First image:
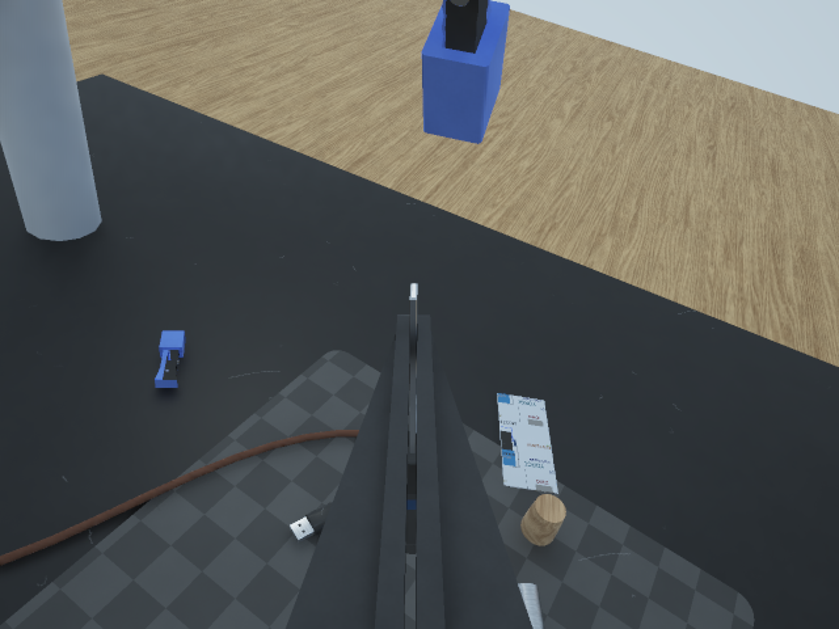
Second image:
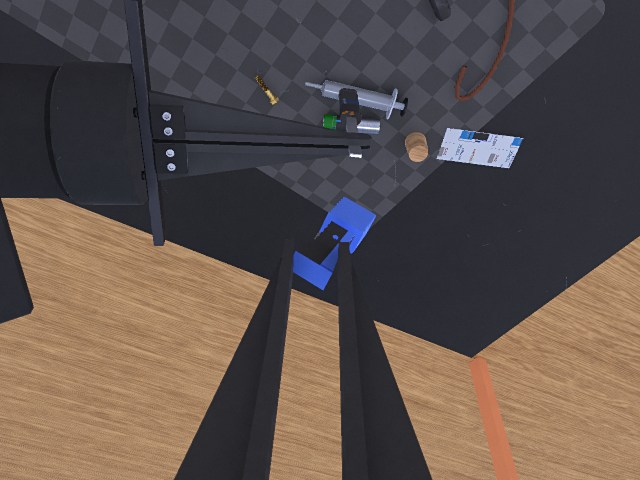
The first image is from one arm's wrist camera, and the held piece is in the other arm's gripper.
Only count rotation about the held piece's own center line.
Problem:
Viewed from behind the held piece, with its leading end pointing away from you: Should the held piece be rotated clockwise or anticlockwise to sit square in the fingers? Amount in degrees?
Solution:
anticlockwise, 20 deg
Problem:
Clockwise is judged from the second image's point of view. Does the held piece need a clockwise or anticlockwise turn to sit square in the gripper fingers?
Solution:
anticlockwise
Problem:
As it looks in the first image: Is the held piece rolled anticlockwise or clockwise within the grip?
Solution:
clockwise
